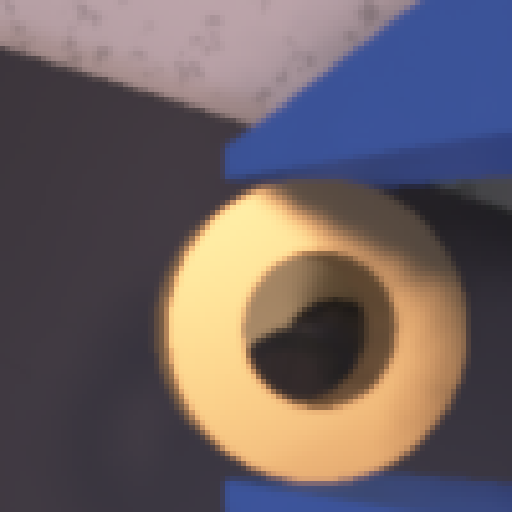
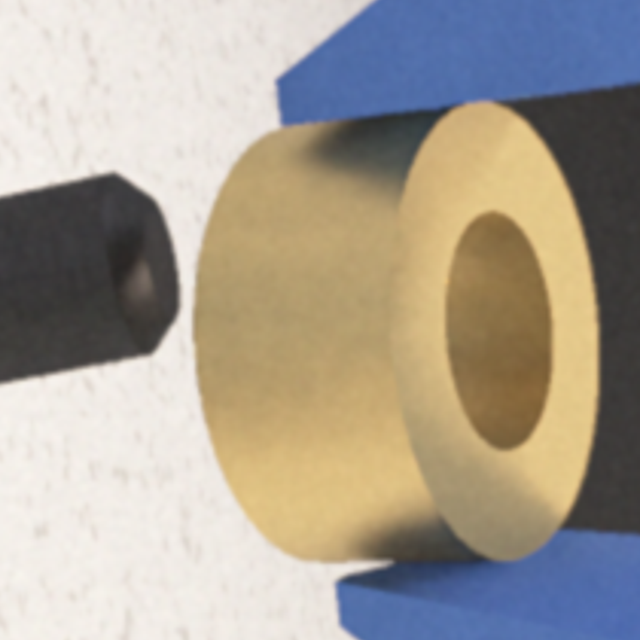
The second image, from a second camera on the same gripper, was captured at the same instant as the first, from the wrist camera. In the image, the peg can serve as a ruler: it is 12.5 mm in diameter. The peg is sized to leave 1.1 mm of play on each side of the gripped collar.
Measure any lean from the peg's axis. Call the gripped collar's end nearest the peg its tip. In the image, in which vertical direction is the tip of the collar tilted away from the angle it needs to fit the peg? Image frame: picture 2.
Up
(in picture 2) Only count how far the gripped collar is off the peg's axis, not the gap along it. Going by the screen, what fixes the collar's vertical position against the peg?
Bring it higher
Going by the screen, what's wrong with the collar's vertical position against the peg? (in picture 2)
It's low
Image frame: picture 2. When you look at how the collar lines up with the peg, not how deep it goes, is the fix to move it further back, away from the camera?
Yes
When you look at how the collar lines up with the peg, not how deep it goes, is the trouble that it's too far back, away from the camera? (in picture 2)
No
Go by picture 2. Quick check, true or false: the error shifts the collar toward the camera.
True
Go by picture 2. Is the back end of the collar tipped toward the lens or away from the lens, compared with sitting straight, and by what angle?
Toward the lens, 20°
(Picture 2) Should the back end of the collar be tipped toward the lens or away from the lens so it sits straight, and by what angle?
Away from the lens, 20°
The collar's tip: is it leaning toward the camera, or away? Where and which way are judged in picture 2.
away
